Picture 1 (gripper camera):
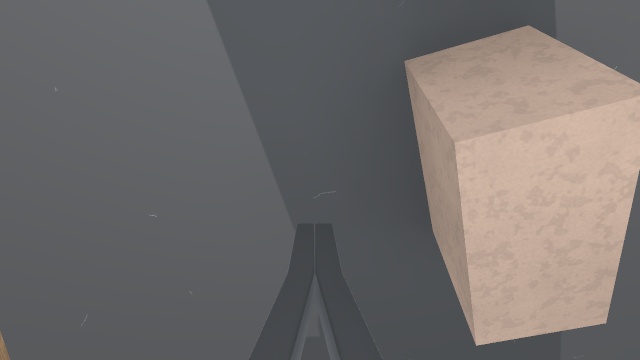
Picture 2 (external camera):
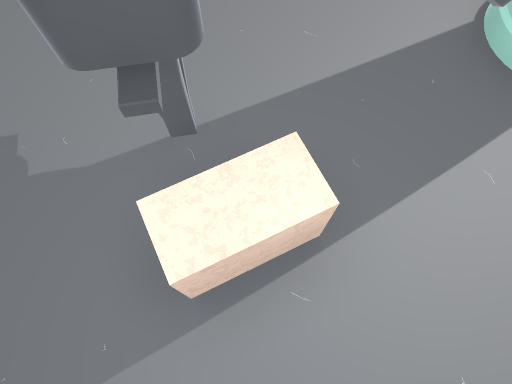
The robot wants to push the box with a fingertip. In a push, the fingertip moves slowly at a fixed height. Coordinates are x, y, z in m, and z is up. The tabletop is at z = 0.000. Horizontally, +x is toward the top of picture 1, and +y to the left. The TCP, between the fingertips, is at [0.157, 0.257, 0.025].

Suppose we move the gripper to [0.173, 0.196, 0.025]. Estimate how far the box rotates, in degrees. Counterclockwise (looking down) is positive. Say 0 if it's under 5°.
21

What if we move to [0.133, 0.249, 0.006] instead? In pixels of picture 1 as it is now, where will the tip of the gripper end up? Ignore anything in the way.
[333, 250]
